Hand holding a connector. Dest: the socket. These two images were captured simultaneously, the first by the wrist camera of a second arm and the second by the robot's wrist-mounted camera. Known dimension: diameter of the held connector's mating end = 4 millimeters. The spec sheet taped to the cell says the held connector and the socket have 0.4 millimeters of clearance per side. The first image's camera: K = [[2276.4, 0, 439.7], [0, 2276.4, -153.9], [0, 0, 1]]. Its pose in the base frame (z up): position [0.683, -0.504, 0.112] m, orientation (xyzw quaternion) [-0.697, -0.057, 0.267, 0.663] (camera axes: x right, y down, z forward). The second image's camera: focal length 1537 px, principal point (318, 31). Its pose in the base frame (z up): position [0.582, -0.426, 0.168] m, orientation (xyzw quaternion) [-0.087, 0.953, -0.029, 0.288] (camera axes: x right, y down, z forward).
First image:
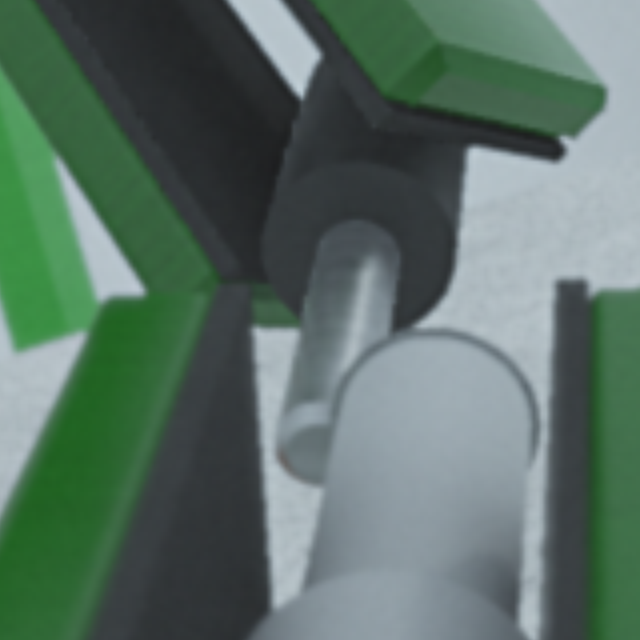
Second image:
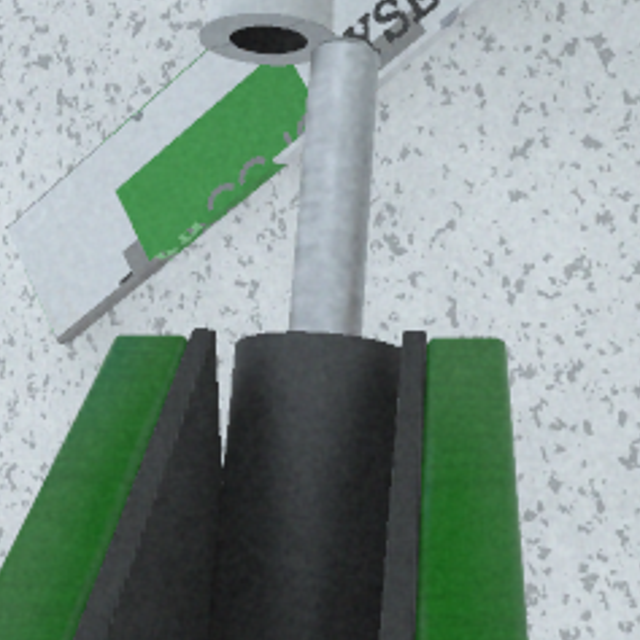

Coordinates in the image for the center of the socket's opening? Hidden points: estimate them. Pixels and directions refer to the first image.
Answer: (435, 424)
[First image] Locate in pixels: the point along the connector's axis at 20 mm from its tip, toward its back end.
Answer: (363, 233)
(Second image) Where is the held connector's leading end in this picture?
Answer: (345, 46)
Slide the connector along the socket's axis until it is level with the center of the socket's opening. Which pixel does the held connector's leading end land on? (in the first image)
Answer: (316, 468)
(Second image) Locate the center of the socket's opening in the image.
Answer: (268, 39)
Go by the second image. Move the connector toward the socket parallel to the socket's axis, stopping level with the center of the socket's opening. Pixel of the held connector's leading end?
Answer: (346, 27)
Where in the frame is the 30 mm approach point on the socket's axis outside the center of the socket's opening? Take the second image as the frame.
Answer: (236, 563)
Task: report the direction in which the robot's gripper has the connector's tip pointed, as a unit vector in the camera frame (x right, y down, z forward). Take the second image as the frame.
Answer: [0.07, -0.91, 0.40]
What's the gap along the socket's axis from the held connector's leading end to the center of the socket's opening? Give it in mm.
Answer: 1.2 mm
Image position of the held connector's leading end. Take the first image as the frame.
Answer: (319, 453)
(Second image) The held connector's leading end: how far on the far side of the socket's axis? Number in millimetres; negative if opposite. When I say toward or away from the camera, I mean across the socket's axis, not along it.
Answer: -2.6
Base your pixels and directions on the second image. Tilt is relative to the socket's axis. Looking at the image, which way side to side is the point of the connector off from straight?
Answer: Right
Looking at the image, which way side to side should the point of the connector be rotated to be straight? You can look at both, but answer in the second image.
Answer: Left
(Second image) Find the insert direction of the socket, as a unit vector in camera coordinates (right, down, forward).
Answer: [0.04, -0.93, 0.37]
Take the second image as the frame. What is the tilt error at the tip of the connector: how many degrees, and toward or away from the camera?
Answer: 2° away from the camera
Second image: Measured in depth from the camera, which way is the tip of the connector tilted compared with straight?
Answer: Away from the camera
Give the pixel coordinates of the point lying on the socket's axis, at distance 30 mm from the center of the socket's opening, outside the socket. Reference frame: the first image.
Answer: (474, 145)
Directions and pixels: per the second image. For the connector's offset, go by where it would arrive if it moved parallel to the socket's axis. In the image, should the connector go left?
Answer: Yes
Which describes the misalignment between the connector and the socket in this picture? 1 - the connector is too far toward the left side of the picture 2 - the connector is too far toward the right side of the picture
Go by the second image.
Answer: 2
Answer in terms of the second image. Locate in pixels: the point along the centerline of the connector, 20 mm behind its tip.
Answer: (321, 389)
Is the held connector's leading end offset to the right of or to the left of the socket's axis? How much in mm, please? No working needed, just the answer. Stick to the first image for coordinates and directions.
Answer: 4.4 mm left
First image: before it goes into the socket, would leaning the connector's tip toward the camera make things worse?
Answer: no
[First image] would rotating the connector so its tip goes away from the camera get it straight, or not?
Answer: no
